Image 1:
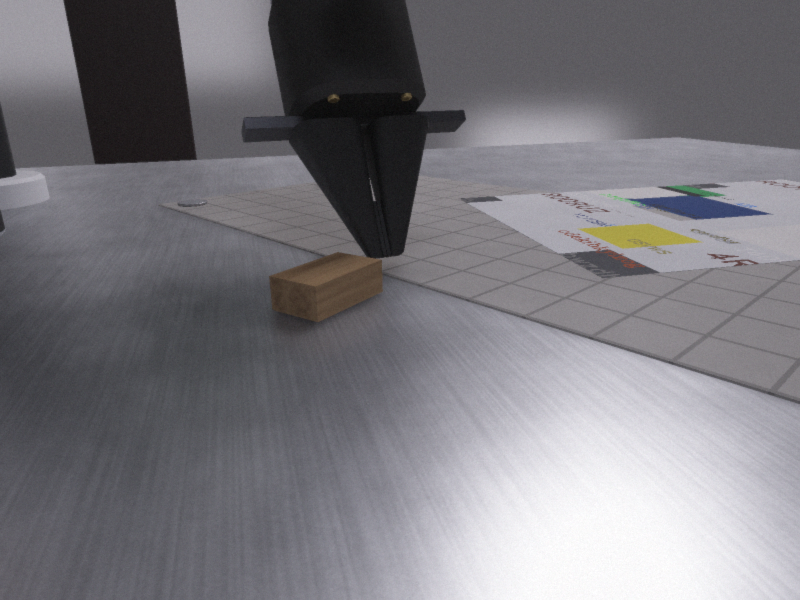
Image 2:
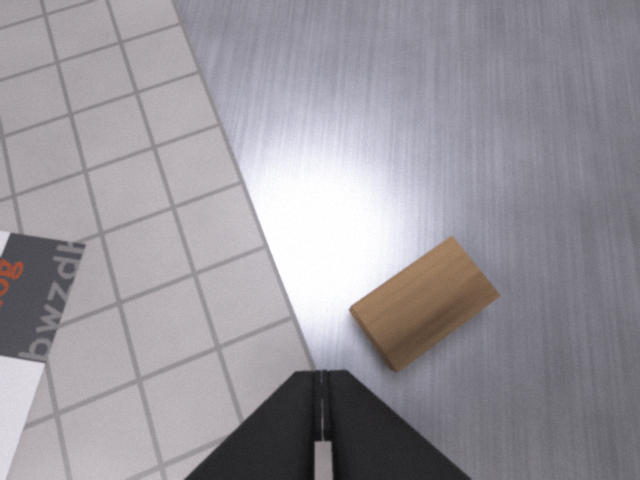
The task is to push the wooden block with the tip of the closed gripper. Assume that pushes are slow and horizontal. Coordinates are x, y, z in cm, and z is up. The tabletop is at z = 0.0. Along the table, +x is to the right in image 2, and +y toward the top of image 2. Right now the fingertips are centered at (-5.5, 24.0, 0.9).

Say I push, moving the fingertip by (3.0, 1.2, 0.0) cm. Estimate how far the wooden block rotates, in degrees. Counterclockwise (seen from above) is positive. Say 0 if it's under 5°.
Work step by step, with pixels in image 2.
The push goes from (321, 374) to (415, 335).
In image 2, it goes mostly right.
The center of mass is at (420, 303).
The push's line passes below the center of mass.
Pushing right, below the center of mass, turns it counterclockwise.
Answer: 30

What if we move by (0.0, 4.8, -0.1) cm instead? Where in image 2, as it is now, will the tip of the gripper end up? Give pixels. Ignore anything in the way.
(321, 227)

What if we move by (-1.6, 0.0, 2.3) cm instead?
(259, 380)

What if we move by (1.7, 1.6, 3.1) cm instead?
(389, 315)
